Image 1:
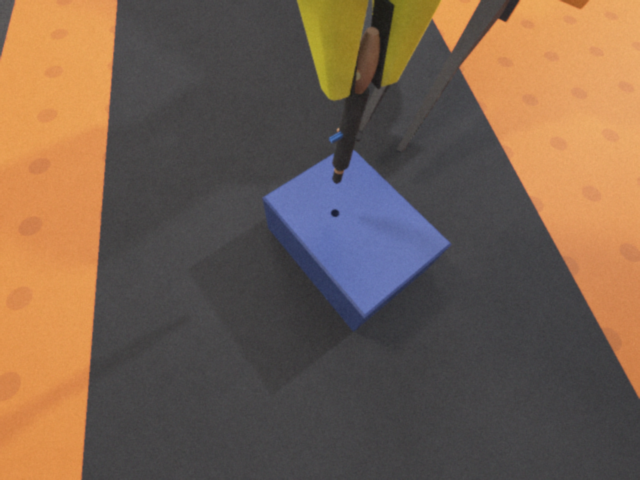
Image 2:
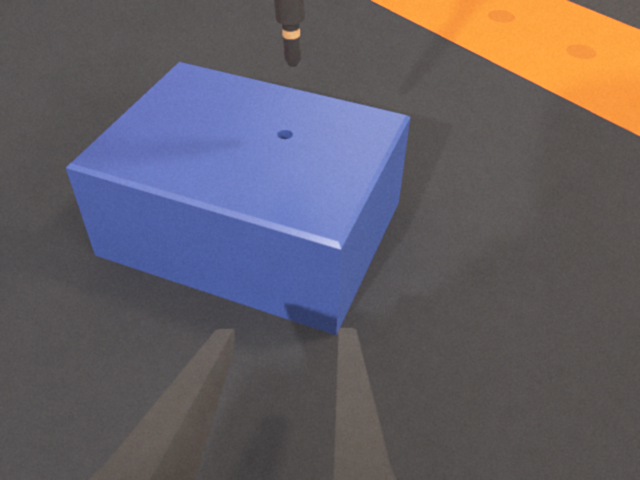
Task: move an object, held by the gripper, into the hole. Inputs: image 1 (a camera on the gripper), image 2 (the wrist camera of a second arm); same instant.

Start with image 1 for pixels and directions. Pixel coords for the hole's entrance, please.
(335, 213)
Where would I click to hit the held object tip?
(336, 181)
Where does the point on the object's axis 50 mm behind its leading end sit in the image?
(361, 78)
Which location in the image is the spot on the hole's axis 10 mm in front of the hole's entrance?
(337, 201)
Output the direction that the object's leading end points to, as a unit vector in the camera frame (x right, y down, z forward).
[-0.10, 0.43, 0.90]
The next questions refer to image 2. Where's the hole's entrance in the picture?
(284, 134)
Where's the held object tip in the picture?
(293, 64)
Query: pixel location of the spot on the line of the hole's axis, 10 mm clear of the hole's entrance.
(284, 102)
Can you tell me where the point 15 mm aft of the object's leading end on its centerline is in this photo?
(289, 5)
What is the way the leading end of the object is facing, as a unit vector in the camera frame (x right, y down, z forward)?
[0.02, 0.68, 0.73]
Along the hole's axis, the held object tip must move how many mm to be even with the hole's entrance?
21.7 mm
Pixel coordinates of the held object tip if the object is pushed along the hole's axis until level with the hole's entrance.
(294, 138)
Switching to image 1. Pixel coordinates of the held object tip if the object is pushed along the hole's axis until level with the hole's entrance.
(332, 208)
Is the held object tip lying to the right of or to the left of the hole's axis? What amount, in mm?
Left, 1.8 mm
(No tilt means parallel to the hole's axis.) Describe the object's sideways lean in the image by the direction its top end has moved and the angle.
Right, 3°
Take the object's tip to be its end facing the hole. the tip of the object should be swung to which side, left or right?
right
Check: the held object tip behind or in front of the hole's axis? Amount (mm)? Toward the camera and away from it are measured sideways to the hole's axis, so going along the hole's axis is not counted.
Behind, 2.4 mm
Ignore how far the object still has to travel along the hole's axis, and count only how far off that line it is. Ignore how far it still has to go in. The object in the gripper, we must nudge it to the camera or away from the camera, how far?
To the camera, 2.4 mm.
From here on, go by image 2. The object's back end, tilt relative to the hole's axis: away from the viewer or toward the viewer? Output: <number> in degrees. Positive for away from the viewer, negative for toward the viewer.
-1
